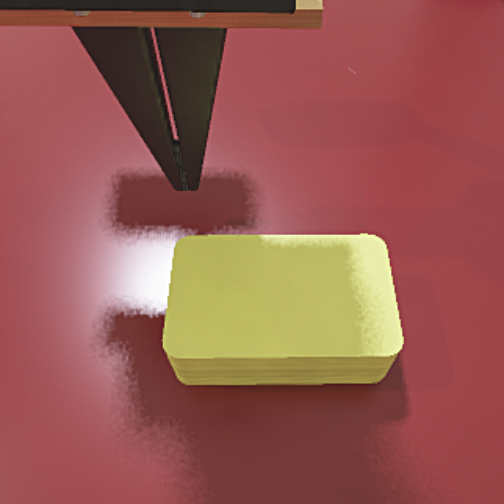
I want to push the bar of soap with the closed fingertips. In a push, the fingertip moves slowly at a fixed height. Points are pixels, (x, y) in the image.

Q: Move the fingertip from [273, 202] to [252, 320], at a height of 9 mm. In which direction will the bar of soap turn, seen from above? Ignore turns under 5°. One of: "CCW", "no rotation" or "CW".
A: CCW
